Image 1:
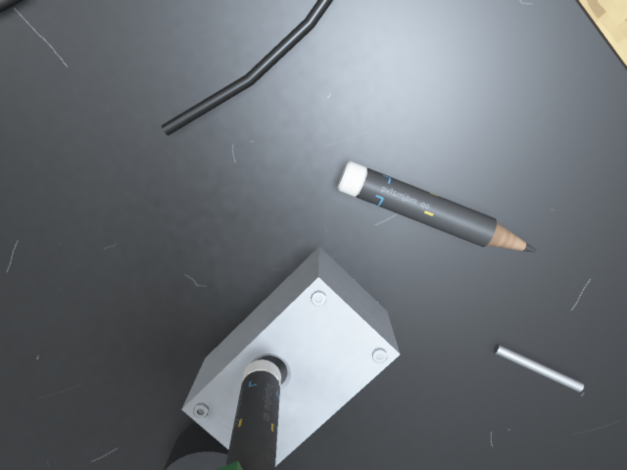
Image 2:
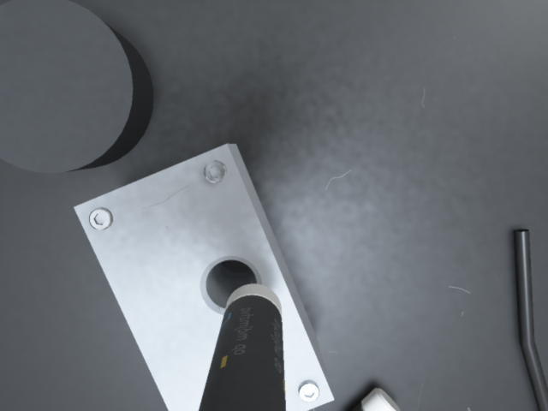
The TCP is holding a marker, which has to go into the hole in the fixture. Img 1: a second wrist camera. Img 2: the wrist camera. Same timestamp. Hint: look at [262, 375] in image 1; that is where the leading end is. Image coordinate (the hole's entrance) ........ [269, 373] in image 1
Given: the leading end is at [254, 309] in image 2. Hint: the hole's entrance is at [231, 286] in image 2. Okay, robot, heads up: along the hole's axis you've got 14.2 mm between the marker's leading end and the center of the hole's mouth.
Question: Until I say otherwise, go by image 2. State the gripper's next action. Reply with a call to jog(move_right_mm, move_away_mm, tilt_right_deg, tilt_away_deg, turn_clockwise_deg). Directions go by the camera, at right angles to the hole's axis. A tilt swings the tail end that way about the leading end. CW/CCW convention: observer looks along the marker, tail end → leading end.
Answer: jog(-6.5, -0.7, 1, -2, 0)
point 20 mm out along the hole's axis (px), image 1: [264, 400]
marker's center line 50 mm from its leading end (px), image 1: [250, 464]
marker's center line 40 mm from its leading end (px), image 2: [244, 399]
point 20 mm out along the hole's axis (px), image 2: [225, 311]
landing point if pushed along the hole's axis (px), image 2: [254, 291]
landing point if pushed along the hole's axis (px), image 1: [266, 358]
